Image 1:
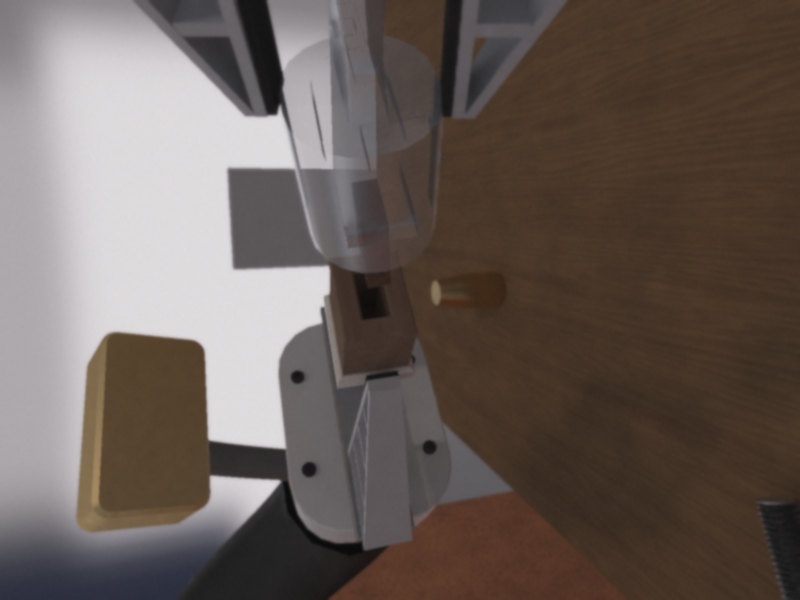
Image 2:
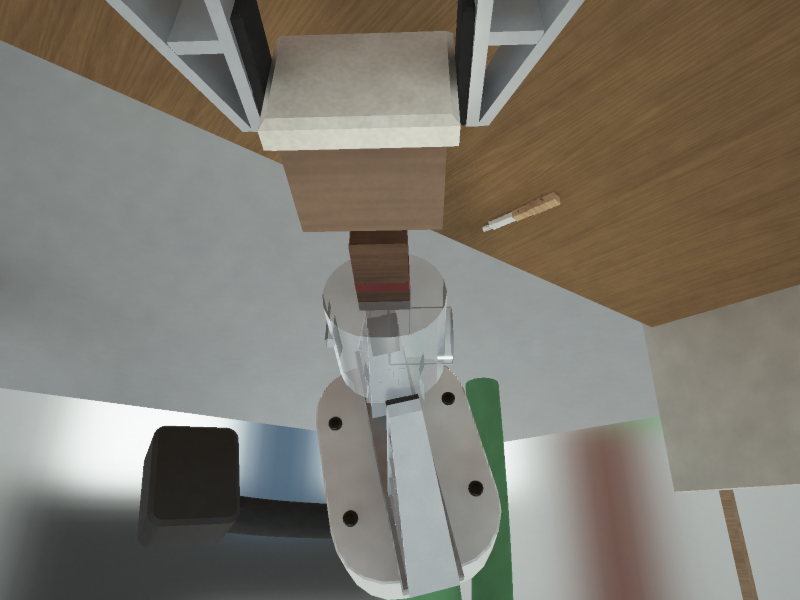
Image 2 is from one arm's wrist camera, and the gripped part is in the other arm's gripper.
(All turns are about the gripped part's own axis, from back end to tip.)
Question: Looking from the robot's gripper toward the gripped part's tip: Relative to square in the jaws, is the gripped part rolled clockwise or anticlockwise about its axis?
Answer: anticlockwise
